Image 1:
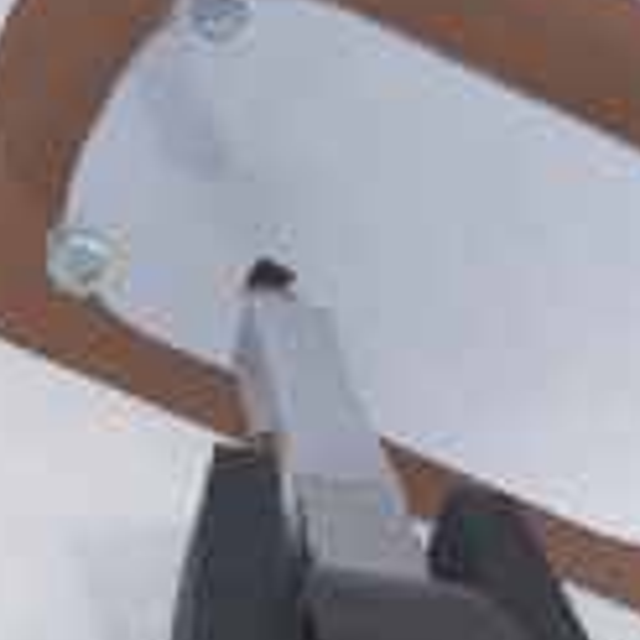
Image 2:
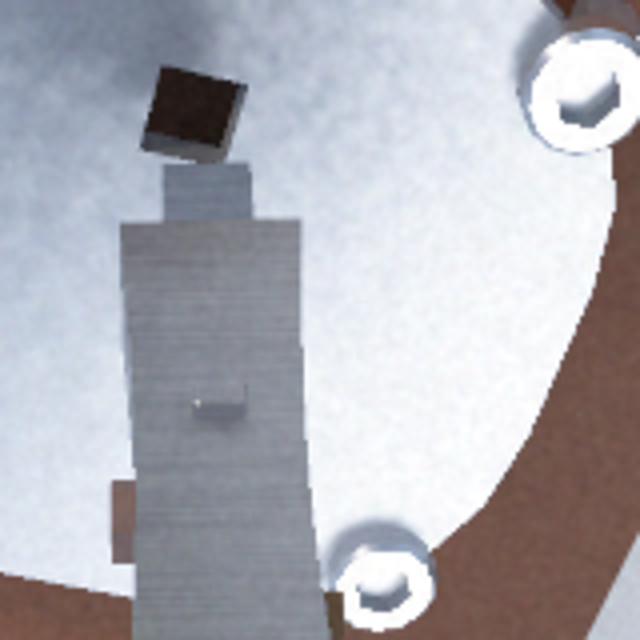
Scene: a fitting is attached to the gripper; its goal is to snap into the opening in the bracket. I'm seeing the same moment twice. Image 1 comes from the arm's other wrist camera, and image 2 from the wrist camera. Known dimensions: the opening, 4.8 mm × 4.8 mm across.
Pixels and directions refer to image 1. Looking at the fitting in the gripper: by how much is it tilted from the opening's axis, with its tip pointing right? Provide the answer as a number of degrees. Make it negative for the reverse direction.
-4
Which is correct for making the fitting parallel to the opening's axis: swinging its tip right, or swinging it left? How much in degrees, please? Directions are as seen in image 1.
right, 4 degrees
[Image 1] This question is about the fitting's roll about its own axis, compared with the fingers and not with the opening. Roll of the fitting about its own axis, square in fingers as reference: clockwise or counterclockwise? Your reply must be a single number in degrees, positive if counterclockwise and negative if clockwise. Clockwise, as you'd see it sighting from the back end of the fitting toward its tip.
+1
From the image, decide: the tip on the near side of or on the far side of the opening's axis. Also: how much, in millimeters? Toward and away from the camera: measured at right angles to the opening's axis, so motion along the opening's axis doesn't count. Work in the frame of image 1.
near side, 1 mm
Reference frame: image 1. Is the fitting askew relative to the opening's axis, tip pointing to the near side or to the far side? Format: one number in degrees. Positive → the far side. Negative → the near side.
+8
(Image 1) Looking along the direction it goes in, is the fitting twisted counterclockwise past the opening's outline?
Yes.
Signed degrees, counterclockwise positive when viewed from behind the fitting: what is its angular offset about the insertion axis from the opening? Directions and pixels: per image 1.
+16
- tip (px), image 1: [272, 307]
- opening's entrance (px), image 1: [268, 281]
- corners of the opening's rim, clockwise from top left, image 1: [259, 255], [298, 273], [277, 306], [239, 289]
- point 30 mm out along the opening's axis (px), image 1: [288, 452]
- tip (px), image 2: [205, 199]
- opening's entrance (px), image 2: [193, 117]
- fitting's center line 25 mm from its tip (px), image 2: [221, 534]
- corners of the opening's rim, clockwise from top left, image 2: [161, 64], [248, 85], [223, 169], [138, 149]
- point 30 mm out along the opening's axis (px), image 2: [231, 419]
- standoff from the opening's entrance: 7 mm
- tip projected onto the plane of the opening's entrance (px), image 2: [197, 136]
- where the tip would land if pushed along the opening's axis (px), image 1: [268, 272]
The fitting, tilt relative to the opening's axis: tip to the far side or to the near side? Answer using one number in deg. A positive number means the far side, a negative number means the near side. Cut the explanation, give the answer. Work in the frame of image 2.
-8
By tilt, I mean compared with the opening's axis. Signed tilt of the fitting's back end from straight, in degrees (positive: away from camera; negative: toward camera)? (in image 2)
+8°
